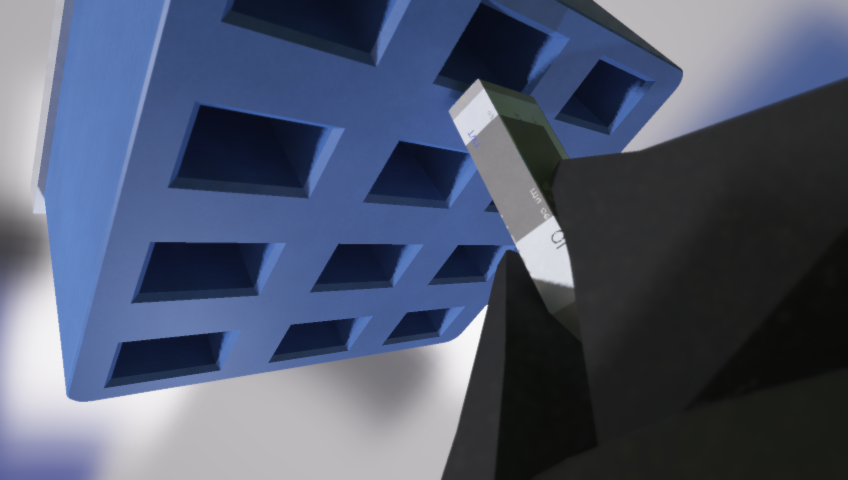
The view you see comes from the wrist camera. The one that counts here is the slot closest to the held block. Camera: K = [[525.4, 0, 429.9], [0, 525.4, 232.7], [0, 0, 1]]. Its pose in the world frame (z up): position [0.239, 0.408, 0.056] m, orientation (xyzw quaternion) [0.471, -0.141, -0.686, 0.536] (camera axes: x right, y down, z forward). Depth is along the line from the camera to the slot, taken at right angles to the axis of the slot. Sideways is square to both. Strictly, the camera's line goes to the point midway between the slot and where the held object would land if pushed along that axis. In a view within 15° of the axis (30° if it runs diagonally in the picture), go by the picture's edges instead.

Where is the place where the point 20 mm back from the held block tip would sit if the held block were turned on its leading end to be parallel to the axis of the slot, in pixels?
(545, 162)
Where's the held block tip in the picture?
(490, 100)
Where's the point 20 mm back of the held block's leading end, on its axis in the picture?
(533, 178)
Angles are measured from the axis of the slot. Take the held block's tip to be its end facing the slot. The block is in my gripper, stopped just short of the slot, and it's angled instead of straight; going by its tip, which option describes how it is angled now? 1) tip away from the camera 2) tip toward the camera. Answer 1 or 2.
2
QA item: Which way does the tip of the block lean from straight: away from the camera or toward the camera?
The tip leans 6° toward the camera.
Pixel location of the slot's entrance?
(504, 60)
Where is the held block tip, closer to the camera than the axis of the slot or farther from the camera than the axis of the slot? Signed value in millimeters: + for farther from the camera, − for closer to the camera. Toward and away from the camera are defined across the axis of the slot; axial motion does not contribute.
4.4
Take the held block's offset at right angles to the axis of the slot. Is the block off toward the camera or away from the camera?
away from the camera
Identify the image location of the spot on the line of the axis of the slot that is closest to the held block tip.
(507, 63)
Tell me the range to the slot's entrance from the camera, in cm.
11.1 cm
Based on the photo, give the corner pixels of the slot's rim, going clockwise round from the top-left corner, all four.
(484, 6), (562, 42), (519, 102), (441, 78)
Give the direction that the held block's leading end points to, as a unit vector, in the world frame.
[-0.82, 0.53, -0.22]
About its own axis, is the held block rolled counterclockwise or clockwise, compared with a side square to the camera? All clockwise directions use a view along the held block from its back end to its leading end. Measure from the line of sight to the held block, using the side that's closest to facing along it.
Counterclockwise
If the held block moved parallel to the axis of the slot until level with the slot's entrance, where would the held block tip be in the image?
(487, 96)
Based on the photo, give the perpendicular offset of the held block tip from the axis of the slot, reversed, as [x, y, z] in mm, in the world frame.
[1.0, 1.6, -8.4]
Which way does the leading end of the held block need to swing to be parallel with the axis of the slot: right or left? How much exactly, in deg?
11° left
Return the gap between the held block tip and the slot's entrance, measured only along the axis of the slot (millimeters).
1.3
